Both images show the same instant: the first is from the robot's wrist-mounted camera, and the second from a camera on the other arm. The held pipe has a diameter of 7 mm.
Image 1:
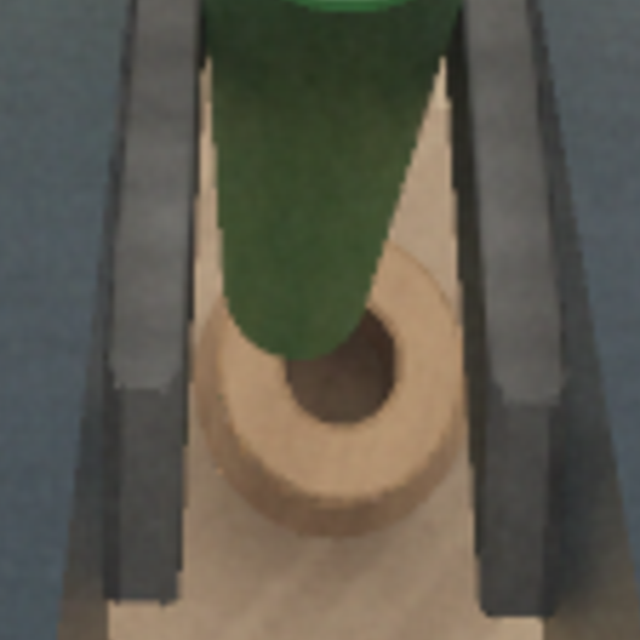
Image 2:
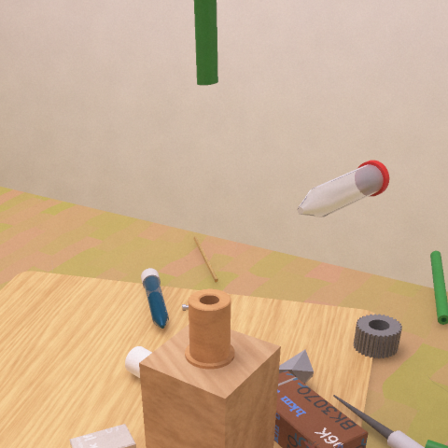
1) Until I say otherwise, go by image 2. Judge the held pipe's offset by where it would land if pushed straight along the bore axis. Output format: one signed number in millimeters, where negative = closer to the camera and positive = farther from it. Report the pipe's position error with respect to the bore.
-4.4

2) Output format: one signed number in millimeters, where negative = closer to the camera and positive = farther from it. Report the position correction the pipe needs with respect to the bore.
4.4

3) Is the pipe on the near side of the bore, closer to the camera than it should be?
Yes
